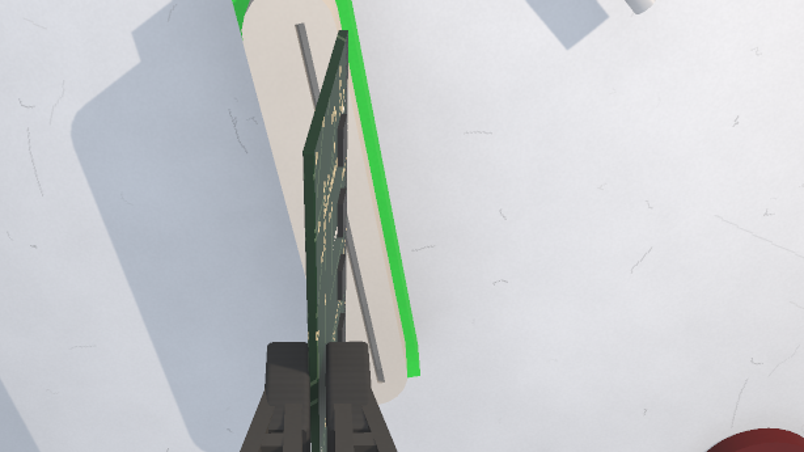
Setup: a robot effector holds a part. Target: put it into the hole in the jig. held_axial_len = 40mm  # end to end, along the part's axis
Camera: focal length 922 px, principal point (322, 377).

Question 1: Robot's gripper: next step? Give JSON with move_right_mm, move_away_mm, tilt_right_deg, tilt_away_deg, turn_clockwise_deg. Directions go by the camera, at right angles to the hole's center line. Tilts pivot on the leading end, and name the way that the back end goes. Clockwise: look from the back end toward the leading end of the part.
{"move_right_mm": 0.5, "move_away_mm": 7.8, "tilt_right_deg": 5, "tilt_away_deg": -6, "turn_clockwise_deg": -12}
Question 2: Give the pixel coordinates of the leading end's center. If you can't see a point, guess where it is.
(342, 256)
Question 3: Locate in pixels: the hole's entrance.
(345, 226)
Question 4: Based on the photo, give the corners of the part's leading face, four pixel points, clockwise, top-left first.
(338, 42), (348, 43), (344, 410), (338, 410)
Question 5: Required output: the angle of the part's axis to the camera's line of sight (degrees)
36°
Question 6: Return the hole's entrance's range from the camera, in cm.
21.3 cm
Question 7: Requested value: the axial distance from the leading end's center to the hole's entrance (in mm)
27.5 mm
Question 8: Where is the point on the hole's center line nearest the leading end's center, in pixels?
(343, 290)
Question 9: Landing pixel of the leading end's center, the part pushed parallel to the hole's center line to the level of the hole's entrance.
(344, 194)
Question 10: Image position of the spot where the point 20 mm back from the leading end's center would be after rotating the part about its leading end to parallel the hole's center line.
(340, 311)
